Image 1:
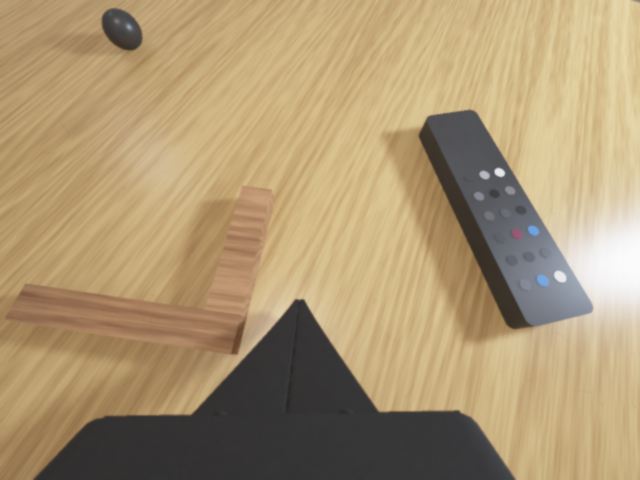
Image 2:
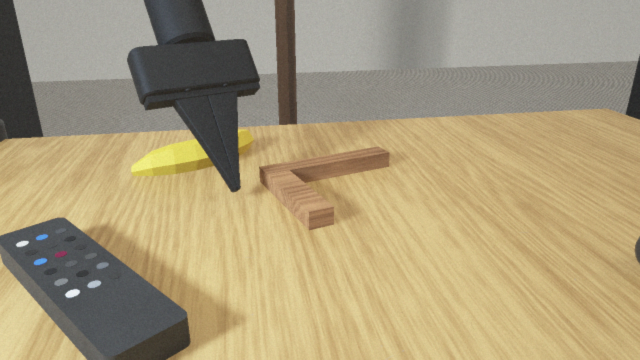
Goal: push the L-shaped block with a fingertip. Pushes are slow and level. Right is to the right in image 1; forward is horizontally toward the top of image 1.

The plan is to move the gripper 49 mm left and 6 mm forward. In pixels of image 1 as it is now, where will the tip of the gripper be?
(220, 295)

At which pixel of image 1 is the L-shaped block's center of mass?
(180, 288)

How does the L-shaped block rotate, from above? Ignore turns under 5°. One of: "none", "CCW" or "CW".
none
